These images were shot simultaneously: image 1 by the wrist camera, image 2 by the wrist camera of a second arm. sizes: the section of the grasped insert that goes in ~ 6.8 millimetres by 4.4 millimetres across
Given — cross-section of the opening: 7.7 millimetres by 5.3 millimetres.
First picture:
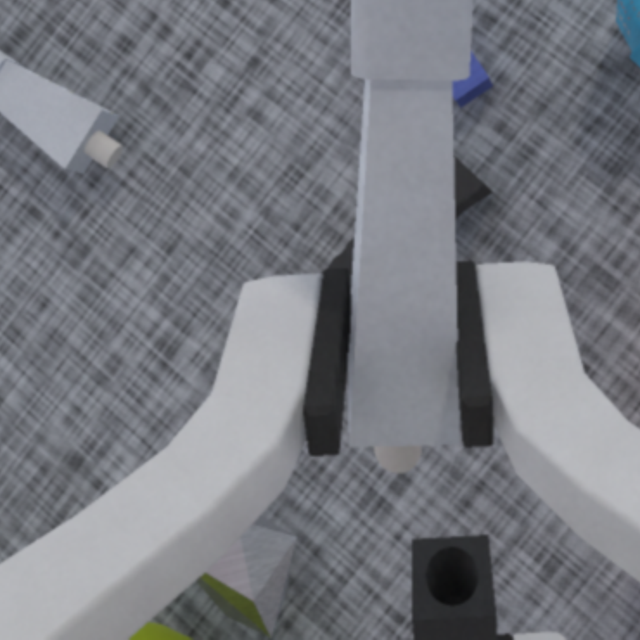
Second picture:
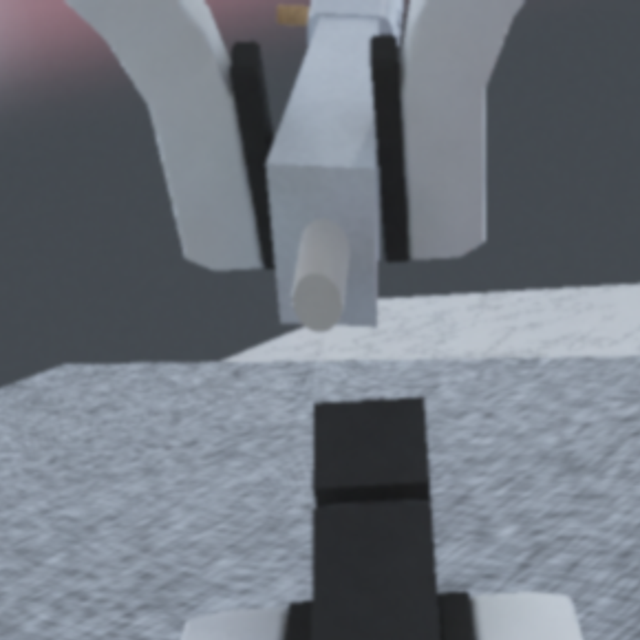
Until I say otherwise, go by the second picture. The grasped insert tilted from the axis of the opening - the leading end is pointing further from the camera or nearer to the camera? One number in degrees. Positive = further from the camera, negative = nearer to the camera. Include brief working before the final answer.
Leading end at (317, 303)
30 mm back along its center line: (345, 107)
If it were straight, that would be at (318, 98)
The difference has a component of 7.9 px further from the camera
At about 8.87 px/mm, that's 7.9 / 8.87 = 0.9 mm
Its rear end leans asin(0.9 / 30) = 2° that way, so its leading end points nearer to the camera
=> -2
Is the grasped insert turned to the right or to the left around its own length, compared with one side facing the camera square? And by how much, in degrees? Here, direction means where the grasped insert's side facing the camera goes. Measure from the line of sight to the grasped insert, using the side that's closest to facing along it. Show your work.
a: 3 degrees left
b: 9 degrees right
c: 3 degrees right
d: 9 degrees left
Across its leading end, its midline runs from (291, 302) to (342, 304)
Square to the camera, that would run from (291, 299) to (342, 307)
So it's rolled about 9° to the left
=> d
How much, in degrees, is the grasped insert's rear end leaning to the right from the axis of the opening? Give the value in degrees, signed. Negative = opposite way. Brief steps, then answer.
Leading end at (317, 303)
30 mm back along its center line: (345, 107)
If it were straight, that would be at (318, 98)
The difference has a component of 26.9 px to the right
At about 10.1 px/mm, that's 26.9 / 10.1 = 2.7 mm
Its rear end leans asin(2.7 / 30) = 5° that way, so its leading end points to the left
=> 5
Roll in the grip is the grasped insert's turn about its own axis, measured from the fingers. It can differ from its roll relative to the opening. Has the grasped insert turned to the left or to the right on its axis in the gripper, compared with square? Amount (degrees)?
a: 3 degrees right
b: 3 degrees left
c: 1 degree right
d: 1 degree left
a
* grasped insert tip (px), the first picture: (397, 450)
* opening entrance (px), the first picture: (452, 575)
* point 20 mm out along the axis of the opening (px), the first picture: (442, 415)
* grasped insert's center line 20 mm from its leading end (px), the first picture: (402, 258)
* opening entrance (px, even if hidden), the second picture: (373, 447)
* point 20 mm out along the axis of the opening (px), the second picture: (368, 274)
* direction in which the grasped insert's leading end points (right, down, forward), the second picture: [-0.03, 0.77, -0.64]
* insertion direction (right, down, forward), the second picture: [0.06, 0.79, -0.61]
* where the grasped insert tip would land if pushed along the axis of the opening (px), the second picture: (316, 449)
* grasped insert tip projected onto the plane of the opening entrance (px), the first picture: (408, 579)
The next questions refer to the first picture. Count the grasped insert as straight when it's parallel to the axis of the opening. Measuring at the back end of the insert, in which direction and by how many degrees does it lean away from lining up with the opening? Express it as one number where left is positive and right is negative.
-5°
